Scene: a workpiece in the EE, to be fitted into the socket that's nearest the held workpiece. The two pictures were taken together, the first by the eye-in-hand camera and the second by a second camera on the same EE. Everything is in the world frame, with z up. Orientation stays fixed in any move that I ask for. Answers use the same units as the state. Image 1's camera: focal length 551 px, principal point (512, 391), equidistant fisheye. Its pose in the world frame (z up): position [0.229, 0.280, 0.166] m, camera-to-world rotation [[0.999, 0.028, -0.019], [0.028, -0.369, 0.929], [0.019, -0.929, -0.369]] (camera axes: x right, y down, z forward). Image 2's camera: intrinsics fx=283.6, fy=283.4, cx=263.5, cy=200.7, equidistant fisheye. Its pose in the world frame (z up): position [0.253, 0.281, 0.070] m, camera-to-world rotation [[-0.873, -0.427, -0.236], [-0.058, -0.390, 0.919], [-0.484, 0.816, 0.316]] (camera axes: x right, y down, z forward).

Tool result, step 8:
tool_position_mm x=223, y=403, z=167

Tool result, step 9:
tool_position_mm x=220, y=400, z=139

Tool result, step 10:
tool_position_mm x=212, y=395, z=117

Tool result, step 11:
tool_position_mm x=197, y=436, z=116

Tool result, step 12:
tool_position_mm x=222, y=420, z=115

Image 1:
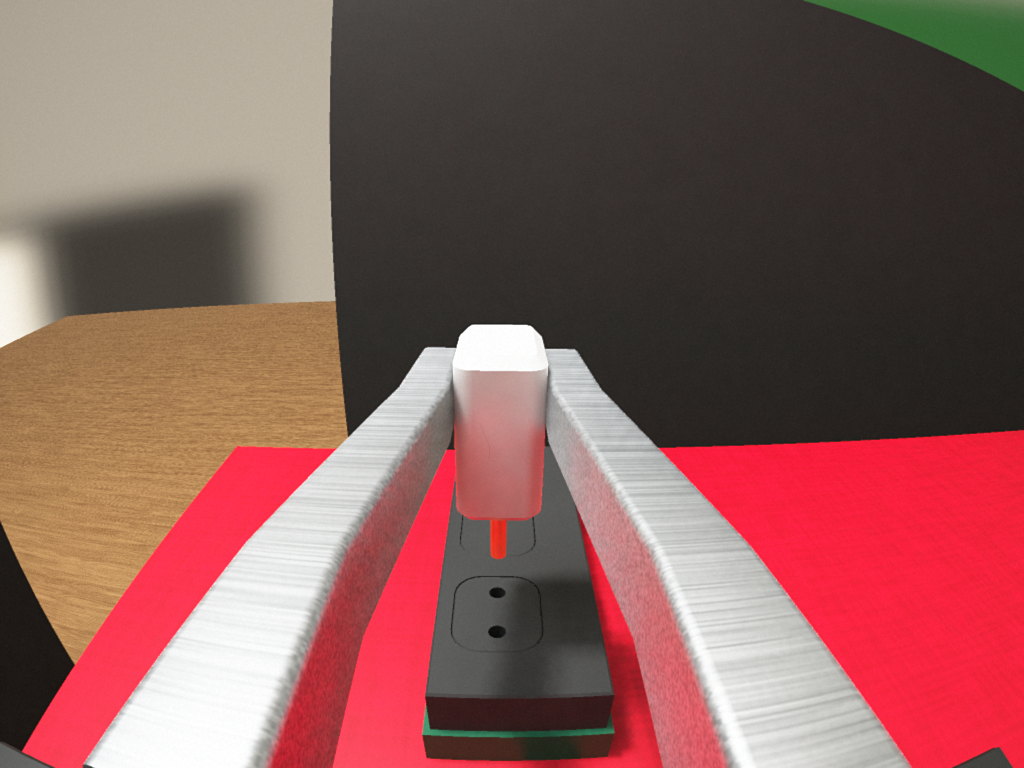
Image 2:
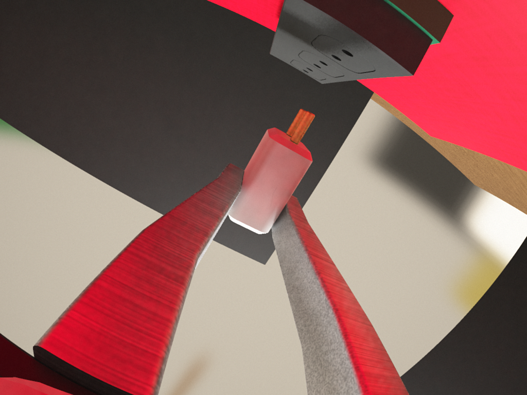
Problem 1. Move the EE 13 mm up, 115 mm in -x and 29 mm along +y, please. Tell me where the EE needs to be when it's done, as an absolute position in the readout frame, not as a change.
x=107, y=449, z=128
